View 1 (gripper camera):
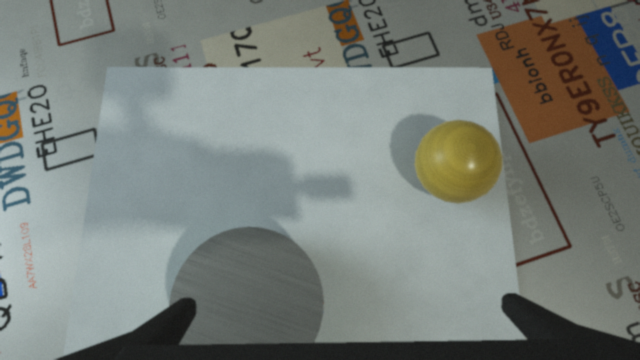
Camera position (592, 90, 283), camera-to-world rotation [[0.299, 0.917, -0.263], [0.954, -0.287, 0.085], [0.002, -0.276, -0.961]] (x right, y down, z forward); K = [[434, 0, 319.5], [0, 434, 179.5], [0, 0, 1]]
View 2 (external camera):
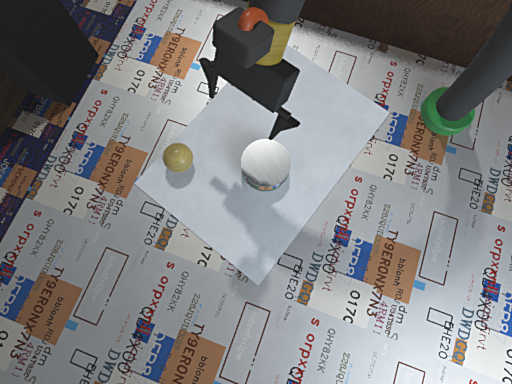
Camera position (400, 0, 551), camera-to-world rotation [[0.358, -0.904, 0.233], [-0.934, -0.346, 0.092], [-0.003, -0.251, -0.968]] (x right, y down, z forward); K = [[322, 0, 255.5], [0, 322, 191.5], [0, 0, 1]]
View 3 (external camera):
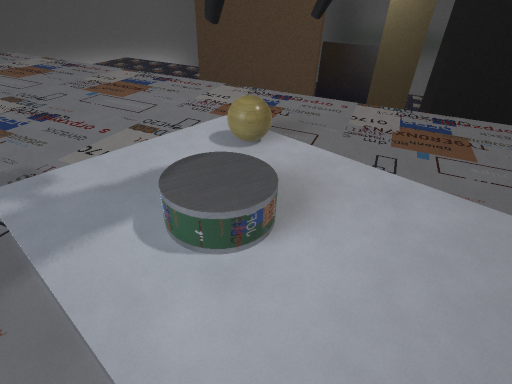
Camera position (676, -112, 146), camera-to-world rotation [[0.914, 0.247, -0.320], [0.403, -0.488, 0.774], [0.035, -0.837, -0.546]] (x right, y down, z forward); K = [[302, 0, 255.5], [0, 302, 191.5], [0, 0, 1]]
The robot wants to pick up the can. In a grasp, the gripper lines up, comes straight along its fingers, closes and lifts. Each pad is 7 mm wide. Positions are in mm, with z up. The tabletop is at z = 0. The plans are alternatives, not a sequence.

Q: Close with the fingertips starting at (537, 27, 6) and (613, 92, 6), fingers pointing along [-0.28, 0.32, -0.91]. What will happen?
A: It's held firmly, and lifts cleanly.

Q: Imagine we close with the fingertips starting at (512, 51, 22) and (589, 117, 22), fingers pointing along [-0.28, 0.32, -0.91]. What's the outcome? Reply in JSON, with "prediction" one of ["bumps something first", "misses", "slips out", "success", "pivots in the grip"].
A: {"prediction": "slips out"}

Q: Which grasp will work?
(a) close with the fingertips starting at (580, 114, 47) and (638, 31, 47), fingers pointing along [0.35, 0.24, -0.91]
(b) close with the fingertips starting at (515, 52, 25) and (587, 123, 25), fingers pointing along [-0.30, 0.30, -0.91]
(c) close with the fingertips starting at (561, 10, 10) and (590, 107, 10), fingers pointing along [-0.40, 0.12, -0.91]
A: (c)

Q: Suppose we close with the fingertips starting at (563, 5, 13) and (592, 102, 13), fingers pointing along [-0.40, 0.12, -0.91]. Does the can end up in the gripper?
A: Yes.

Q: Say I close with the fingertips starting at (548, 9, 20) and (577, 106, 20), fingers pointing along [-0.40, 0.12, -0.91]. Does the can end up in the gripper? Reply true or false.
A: true

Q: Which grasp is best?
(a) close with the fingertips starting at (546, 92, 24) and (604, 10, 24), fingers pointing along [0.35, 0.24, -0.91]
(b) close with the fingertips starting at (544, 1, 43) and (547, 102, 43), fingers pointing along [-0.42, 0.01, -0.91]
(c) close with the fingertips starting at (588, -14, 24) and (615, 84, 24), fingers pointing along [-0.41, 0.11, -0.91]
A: (a)

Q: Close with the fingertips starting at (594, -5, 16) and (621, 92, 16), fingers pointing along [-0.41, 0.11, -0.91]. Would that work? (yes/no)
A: no

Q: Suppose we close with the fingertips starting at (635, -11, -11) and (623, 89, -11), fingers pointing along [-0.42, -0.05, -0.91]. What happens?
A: A finger hits the table on the way in.

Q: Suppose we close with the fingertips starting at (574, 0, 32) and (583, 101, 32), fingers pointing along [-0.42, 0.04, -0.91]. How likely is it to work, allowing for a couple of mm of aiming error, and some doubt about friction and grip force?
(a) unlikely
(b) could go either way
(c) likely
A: c
